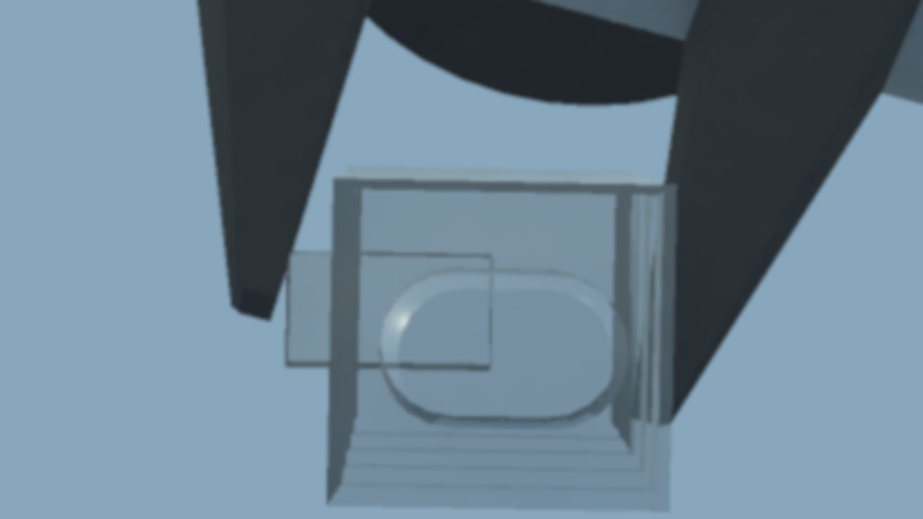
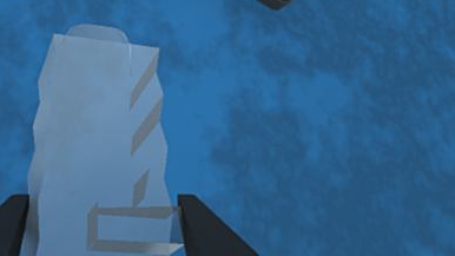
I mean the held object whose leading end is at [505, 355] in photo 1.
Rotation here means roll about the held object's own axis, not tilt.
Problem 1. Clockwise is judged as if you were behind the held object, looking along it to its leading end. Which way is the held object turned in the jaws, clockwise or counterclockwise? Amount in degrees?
14° clockwise
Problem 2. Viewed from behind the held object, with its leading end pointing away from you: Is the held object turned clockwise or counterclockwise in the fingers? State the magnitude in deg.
14° clockwise
